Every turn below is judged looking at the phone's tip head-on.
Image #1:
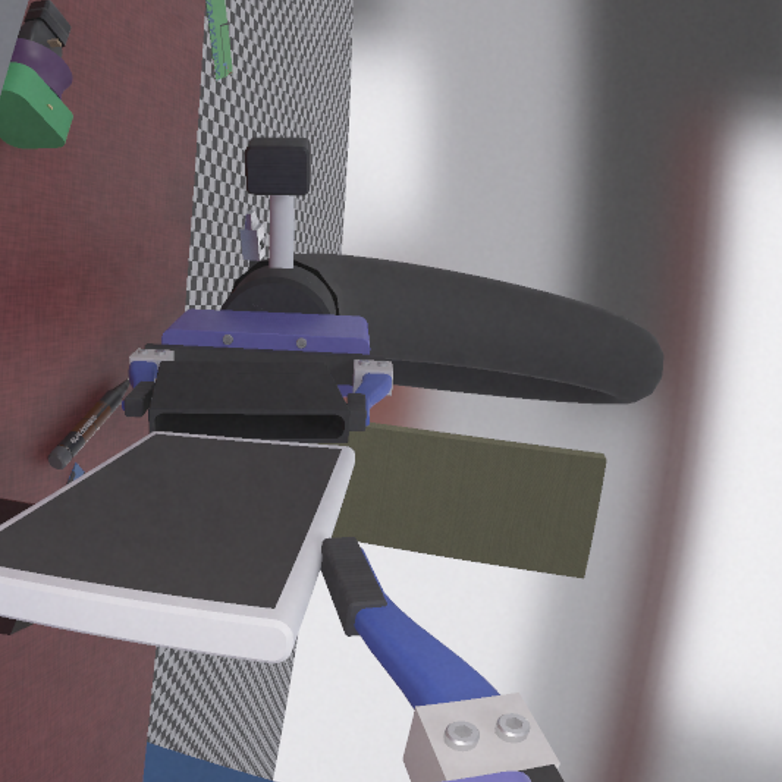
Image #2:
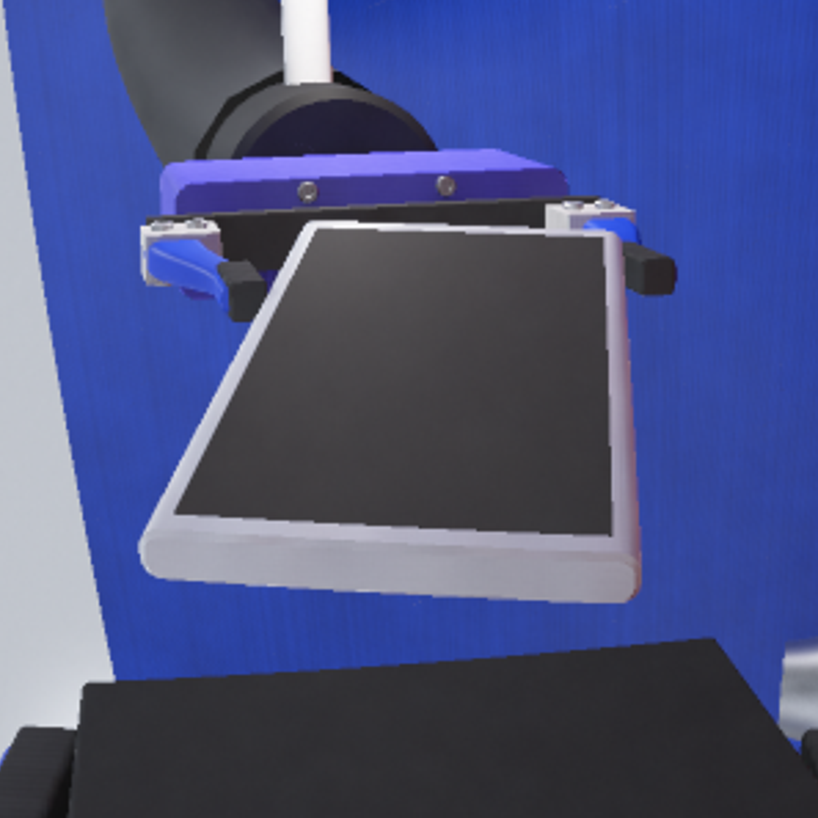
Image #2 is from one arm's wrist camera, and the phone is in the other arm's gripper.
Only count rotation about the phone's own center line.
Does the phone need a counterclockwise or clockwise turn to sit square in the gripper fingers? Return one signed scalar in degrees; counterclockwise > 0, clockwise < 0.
-2
